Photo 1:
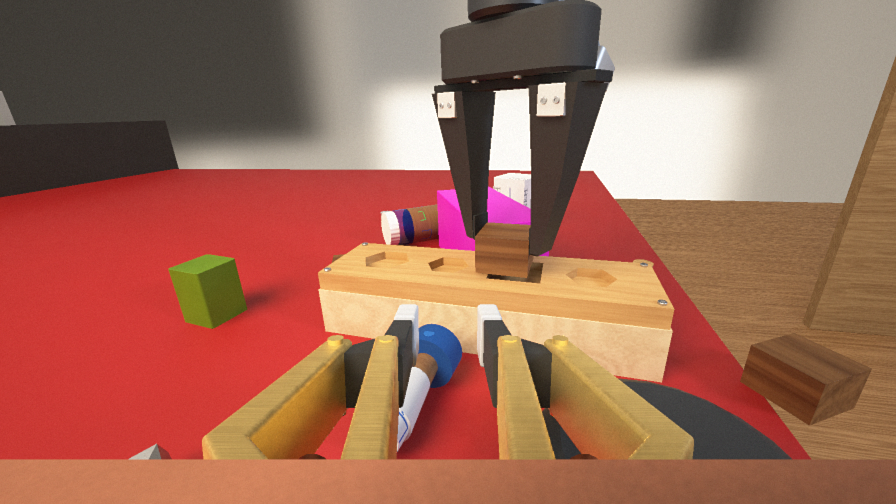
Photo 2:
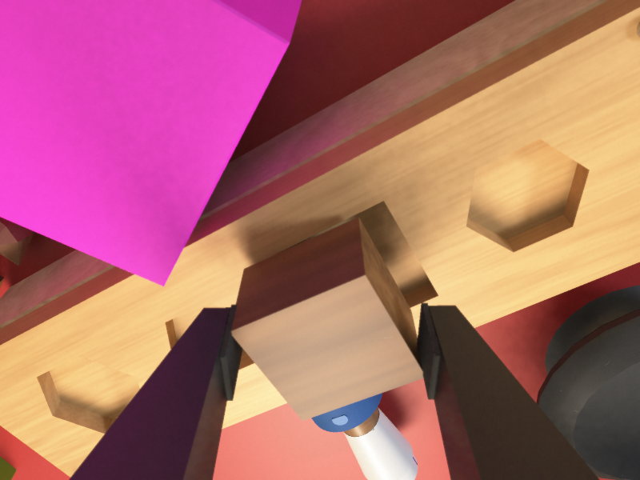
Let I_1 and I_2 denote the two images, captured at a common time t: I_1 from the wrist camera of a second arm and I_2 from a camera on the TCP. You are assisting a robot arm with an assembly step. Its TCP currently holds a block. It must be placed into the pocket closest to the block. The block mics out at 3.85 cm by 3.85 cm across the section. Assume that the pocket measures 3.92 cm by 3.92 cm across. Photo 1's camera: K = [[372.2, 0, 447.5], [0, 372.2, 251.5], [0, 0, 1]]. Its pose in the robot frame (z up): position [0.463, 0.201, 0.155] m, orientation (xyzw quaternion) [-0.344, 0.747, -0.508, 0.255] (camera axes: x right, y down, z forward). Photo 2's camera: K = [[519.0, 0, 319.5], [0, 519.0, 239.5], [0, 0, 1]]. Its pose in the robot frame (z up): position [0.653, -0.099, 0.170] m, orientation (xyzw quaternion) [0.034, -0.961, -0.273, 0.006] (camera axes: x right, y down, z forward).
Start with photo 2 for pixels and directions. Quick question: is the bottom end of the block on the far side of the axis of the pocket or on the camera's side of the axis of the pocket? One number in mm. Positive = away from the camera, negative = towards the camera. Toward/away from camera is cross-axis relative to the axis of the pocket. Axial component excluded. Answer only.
2
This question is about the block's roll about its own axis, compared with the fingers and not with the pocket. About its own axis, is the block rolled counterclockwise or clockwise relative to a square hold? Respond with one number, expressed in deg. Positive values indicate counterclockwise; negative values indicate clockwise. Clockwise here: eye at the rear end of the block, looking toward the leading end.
27
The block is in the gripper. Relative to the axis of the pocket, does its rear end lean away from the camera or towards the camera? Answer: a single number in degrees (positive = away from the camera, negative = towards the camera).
0
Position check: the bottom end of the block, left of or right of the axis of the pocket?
left
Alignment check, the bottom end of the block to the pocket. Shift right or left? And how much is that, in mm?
8 mm right
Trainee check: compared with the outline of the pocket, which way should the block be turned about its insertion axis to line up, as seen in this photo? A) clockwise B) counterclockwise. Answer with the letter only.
B
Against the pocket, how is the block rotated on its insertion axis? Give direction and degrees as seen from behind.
Clockwise 2°
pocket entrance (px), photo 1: [515, 270]
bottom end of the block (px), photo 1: [505, 265]
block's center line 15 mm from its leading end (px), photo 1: [505, 247]
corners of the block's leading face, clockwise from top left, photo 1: [486, 254], [533, 258], [527, 278], [475, 272]
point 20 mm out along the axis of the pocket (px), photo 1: [516, 246]
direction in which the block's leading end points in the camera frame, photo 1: [0.03, 0.94, 0.35]
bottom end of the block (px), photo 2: [329, 290]
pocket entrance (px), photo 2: [355, 277]
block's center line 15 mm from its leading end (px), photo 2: [330, 322]
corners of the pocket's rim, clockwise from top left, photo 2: [268, 257], [383, 200], [438, 295], [331, 341]
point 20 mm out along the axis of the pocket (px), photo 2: [359, 319]
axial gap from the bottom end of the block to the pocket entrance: 3 mm
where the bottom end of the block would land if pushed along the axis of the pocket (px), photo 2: [329, 284]
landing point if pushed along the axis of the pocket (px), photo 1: [505, 268]
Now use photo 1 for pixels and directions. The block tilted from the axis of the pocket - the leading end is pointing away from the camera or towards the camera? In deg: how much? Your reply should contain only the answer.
0°
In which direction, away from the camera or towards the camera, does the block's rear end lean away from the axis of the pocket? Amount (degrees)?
0°
